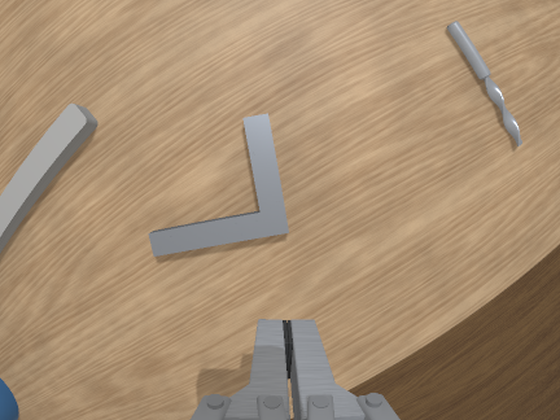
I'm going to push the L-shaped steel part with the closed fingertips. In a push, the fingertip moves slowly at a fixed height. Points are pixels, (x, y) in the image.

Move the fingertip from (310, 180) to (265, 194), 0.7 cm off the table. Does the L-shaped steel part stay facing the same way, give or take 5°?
Yes.

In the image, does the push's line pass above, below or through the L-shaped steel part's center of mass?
Through it
